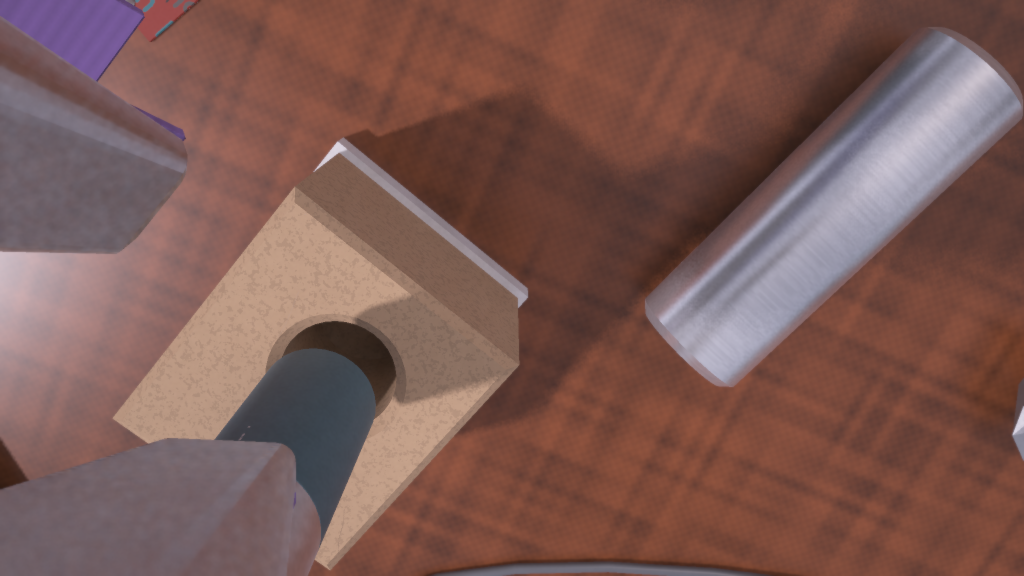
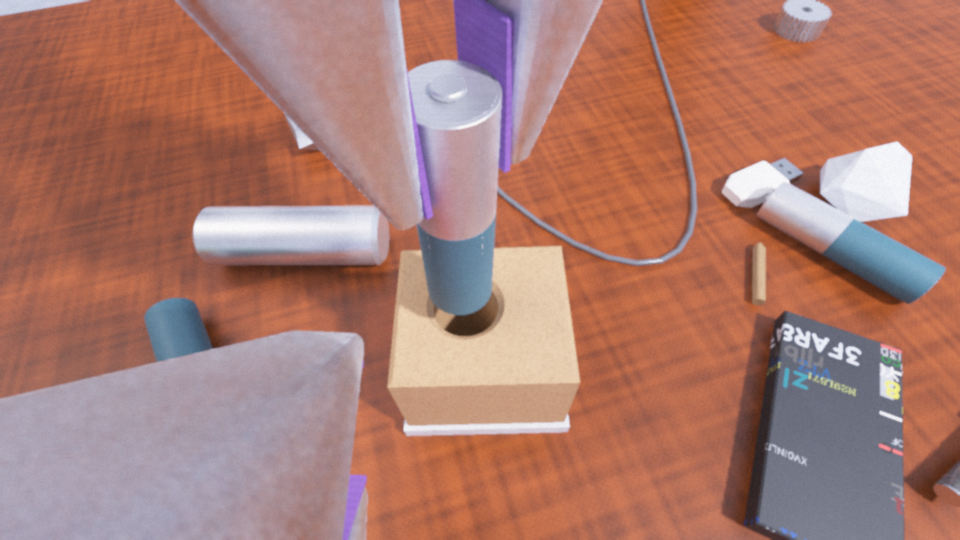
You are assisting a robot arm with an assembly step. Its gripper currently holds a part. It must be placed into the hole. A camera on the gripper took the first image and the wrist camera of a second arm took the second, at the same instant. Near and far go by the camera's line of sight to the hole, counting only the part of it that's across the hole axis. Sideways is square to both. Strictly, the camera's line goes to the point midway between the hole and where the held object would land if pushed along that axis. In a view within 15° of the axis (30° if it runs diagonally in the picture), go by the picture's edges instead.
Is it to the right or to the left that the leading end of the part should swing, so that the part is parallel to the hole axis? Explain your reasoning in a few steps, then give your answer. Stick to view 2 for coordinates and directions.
Leading end at [460, 287]
50 mm back along its center line: [452, 156]
If it were straight, that would be at [442, 152]
The difference has a component of 8.5 px to the right
At about 5.1 px/mm, that's 8.5 / 5.1 = 1.7 mm
Its rear end leans asin(1.7 / 50) = 2° that way, so its leading end points to the left
Answer: Right
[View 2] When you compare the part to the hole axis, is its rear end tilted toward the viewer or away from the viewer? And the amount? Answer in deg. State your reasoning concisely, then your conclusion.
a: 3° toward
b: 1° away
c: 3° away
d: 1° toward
If it were straight, the part would be seen about 32° from end-on
It's seen about 31° from end-on
Its rear end leans 32 - 31 = 1° toward the viewer, so its leading end points away from the viewer
Answer: d
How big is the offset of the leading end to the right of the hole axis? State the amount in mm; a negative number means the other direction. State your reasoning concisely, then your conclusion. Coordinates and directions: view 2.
Leading end at [460, 287], hole at [465, 304]
Gap along the axis ≈ 11.9 mm
Pushed straight in, it lands at [462, 307]
Its miss has a component of 3.2 px to the left
Scale that way ≈ 3.27 px/mm
Offset = 3.2 / 3.27 = 1.0 mm
Answer: -1.0
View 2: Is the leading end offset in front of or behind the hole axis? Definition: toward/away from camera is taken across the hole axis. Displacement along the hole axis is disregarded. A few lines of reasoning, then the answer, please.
View 2: leading end at [460, 287], hole at [465, 304]
View 1: leading end at [318, 401], hole at [336, 380]
Let g be the gap along the axis, d the offset away from view 2's camera, and s the offset to the right in view 2
s ≈ -1.0 mm
In view 2 it looks 5.0 mm out along the axis: 0.5 g + 0.86 d + 0.01 s = 5.0
In view 1 it looks -1.0 mm across the axis (right is positive): 0.99 d - 0.12 s = -1.0
Solving: g = 12.0 mm, d = -1.1 mm
Answer: In front
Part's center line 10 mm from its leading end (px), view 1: [301, 430]
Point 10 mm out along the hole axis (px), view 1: [324, 405]
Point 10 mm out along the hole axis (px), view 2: [463, 286]
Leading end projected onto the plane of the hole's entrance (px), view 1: [333, 372]
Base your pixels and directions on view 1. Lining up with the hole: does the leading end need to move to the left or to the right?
Right
